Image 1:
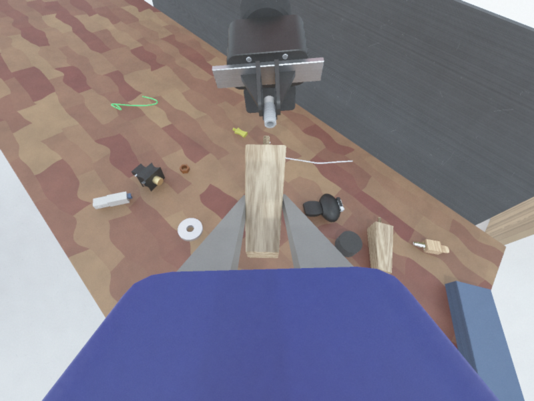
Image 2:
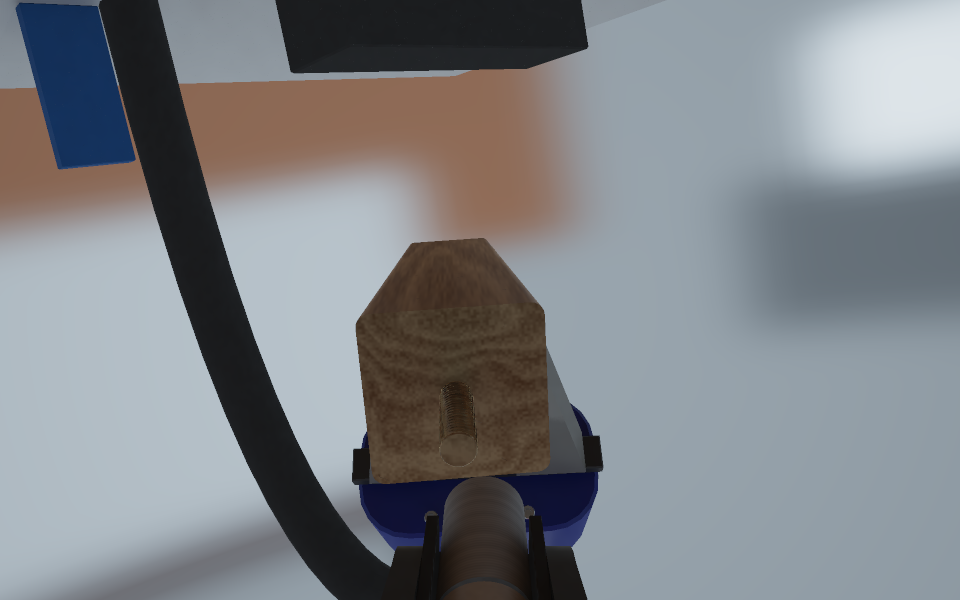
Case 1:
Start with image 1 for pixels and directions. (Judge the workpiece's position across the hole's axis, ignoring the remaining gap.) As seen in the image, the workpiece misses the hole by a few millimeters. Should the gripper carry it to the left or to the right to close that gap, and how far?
To the right, 3.7 mm

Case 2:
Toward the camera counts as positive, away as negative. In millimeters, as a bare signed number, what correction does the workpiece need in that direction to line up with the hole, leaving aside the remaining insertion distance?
2.3

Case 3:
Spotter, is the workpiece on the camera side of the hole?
No

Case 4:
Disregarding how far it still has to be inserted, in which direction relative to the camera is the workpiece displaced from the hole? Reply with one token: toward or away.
away

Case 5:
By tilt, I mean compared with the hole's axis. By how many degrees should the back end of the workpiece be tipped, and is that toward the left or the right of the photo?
3.1°, toward the right.
